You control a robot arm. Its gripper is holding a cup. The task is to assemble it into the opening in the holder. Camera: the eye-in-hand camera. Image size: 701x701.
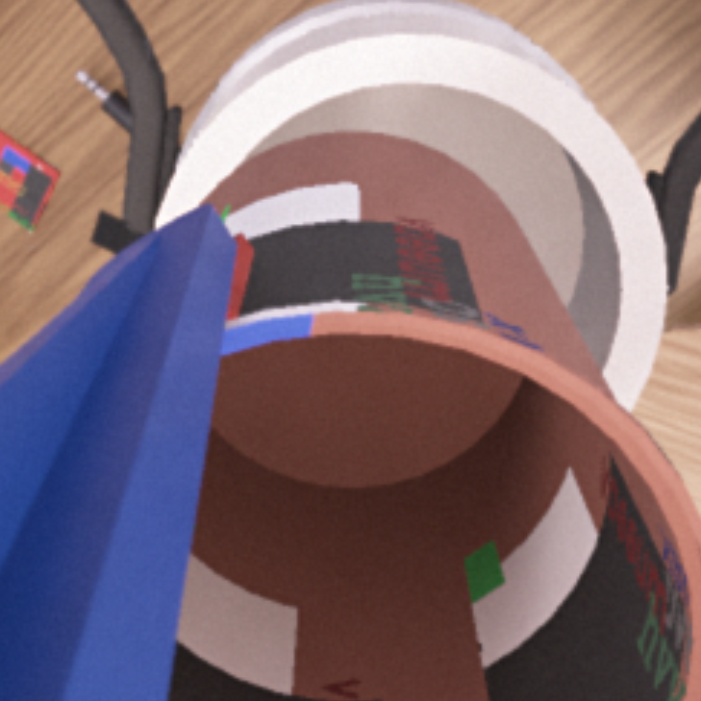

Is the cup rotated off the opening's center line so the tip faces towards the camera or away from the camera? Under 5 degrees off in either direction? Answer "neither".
neither
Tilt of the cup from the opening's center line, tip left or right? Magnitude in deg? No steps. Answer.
Right, 1 degree
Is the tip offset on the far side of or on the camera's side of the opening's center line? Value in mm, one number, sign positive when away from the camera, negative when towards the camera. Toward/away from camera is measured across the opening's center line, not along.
+0.5
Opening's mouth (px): (407, 297)
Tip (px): (352, 318)
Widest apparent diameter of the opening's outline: 429 px
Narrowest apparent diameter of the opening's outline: 410 px
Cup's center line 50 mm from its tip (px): (351, 474)
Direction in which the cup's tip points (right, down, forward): [-0.01, -0.33, 0.95]
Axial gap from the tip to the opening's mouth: 6.2 mm
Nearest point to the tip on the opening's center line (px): (409, 310)
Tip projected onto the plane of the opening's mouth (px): (351, 305)
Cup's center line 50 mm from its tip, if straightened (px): (355, 453)
